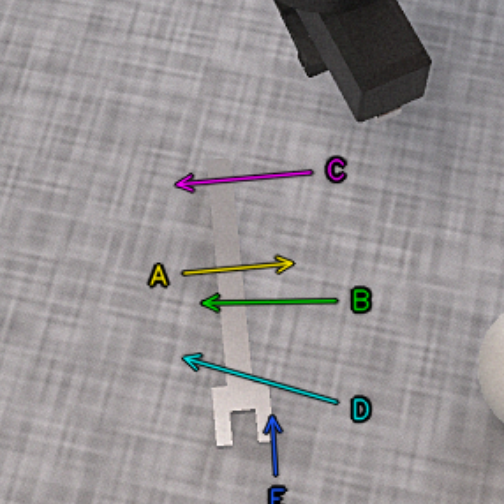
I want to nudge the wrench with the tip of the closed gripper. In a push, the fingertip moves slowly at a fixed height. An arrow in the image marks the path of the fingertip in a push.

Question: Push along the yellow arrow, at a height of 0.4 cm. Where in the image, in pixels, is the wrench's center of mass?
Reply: (233, 310)

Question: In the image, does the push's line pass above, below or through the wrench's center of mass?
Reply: Above it

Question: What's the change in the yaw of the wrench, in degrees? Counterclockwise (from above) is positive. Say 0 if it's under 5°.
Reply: -35
